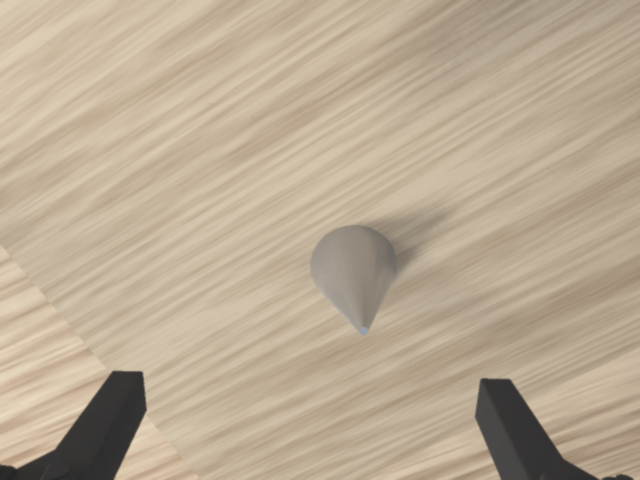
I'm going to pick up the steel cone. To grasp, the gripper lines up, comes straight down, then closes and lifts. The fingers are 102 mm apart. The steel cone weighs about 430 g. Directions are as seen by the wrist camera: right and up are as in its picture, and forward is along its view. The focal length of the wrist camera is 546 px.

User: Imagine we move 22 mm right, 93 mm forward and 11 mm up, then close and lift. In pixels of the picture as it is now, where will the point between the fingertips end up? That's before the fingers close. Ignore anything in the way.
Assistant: (361, 316)

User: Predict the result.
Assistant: It's held firmly, and lifts cleanly.

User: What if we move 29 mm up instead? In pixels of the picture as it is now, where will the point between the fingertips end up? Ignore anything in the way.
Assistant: (311, 301)

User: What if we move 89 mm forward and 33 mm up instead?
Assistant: (314, 272)

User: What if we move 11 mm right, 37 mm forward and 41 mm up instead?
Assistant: (343, 257)

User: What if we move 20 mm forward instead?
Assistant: (312, 378)

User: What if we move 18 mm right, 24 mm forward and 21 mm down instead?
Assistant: (362, 434)

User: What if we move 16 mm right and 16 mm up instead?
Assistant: (363, 342)
